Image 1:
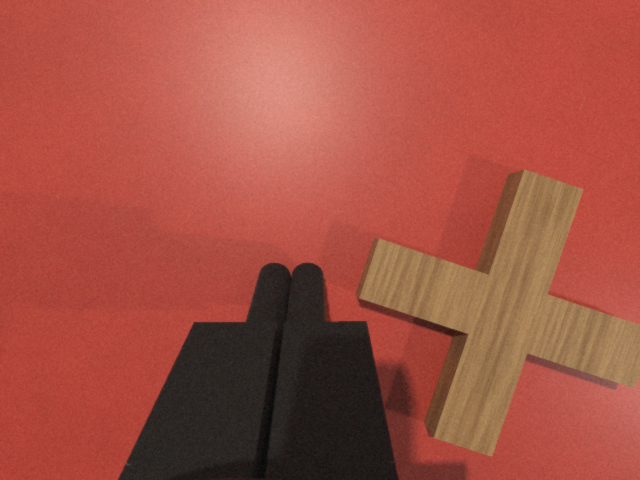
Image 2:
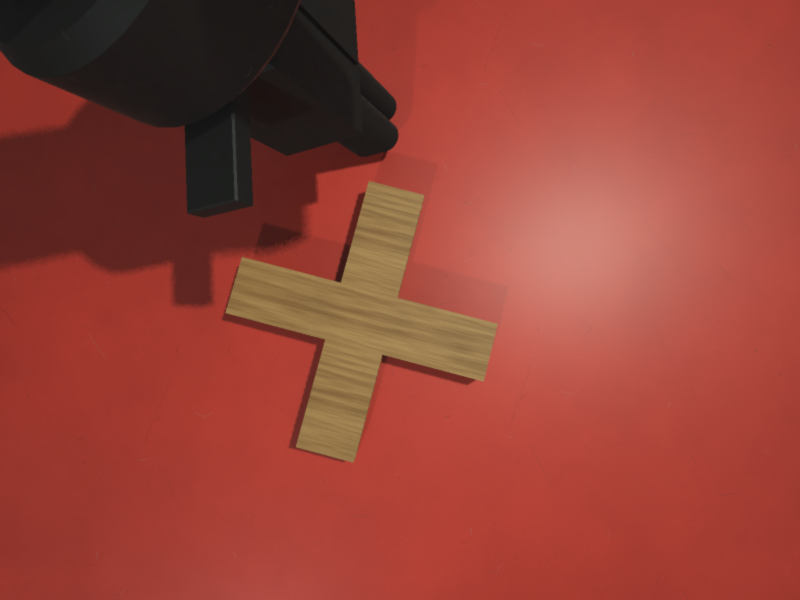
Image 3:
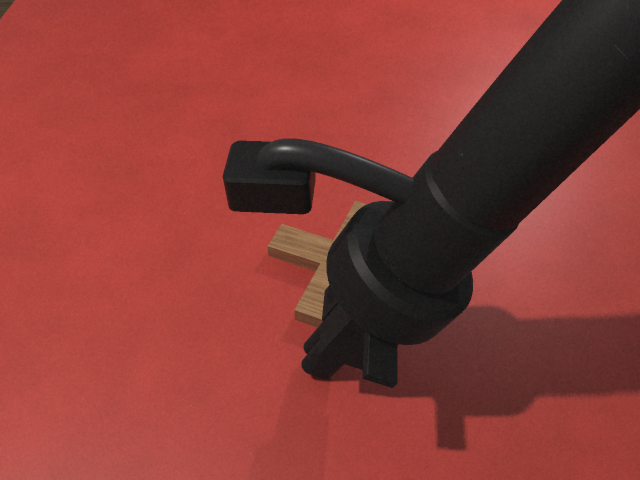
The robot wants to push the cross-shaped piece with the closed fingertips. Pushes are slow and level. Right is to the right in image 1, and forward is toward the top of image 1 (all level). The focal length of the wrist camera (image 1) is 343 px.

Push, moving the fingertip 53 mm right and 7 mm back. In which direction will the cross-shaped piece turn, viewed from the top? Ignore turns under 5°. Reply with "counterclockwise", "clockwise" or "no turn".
no turn

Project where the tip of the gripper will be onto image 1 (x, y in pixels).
(422, 300)

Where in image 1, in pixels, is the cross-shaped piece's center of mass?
(500, 310)

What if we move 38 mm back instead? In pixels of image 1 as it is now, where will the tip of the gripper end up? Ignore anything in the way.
(292, 376)

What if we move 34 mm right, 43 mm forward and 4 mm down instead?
(373, 180)

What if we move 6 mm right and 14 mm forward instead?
(306, 249)
